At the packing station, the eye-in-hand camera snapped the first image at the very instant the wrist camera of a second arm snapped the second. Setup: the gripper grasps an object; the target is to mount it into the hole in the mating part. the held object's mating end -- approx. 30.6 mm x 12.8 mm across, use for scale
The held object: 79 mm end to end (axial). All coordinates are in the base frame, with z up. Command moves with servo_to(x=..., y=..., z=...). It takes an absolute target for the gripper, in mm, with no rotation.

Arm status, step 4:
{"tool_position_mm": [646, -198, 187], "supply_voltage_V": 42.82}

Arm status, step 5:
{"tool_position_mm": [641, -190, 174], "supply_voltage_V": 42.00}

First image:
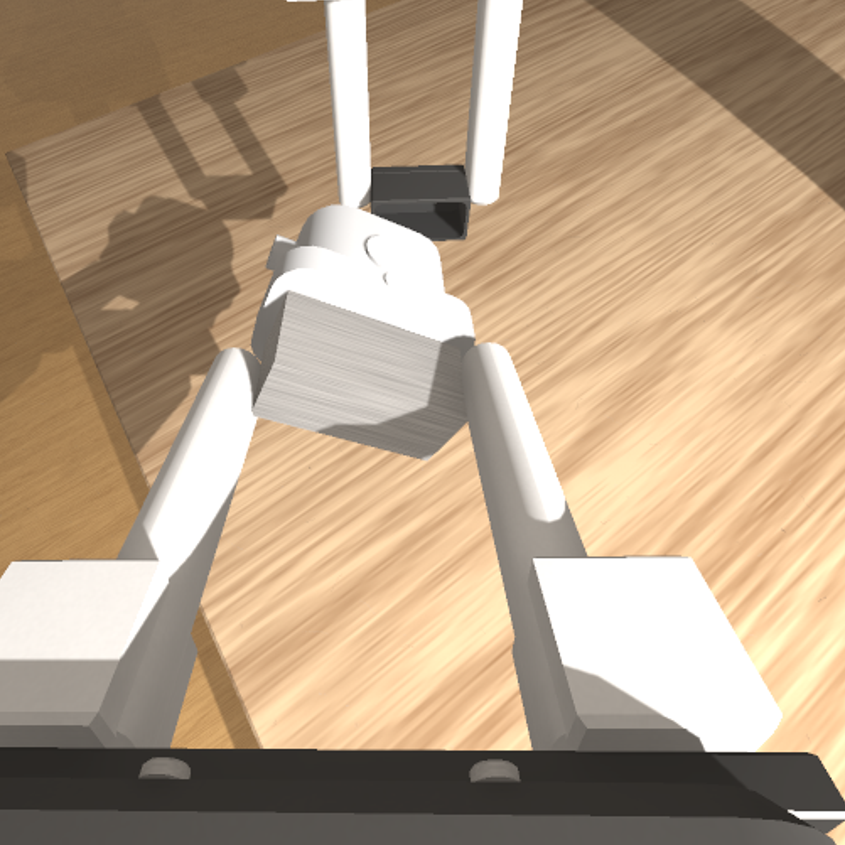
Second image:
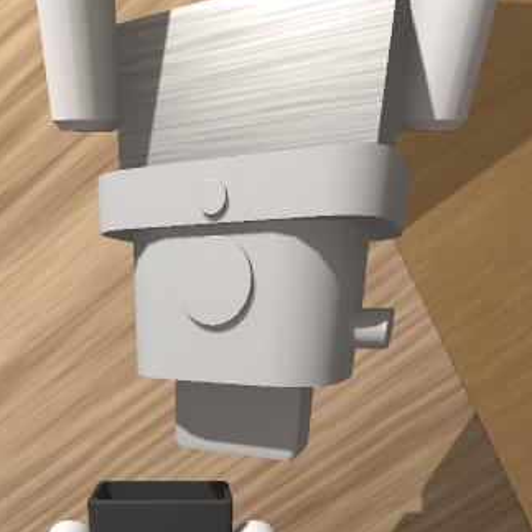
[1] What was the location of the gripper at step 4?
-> [646, -198, 187]
